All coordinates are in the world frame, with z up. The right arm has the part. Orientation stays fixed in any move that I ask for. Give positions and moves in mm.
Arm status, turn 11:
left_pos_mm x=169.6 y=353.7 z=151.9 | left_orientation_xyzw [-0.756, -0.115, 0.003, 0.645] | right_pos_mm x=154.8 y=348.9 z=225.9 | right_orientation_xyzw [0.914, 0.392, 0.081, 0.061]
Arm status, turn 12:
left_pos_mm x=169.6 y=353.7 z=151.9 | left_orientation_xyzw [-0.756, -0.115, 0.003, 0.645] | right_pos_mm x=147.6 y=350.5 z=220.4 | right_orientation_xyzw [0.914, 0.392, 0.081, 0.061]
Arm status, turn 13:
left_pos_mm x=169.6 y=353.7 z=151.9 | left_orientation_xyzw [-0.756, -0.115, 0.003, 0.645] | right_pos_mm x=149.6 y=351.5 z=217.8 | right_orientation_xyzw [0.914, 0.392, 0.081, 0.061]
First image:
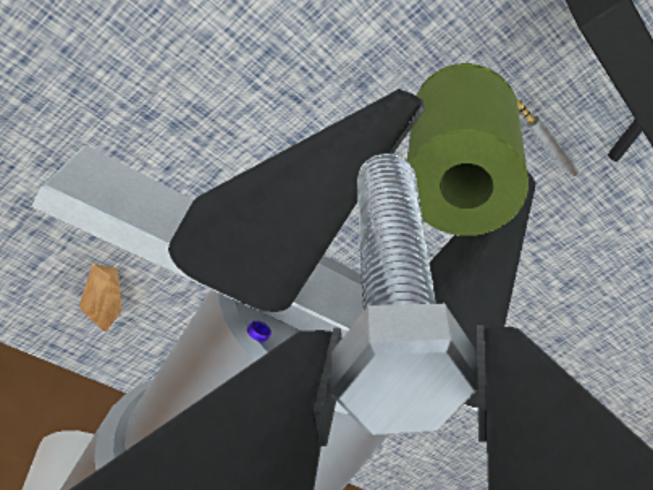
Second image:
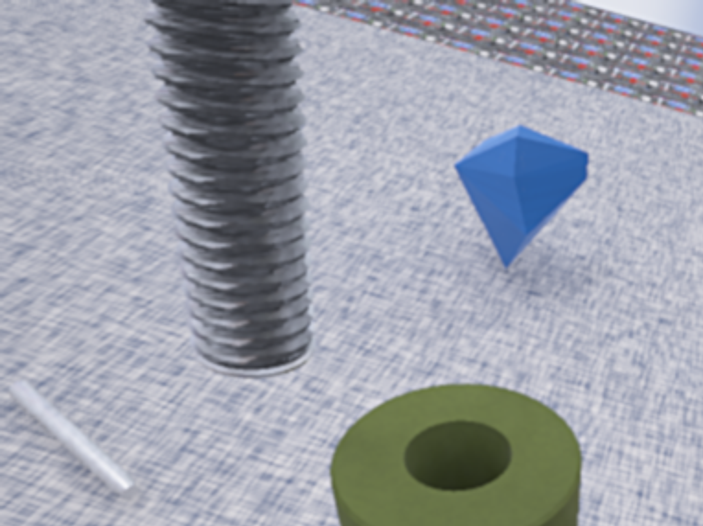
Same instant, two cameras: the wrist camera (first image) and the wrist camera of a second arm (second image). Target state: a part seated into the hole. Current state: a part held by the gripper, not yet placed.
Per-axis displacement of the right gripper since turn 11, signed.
x=-5.2 y=2.6 z=-8.1
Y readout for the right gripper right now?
351.5
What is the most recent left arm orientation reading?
[-0.756, -0.115, 0.003, 0.645]
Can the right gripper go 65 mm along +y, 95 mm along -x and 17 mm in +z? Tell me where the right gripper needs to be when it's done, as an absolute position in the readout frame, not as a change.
x=54.6 y=416.5 z=234.8
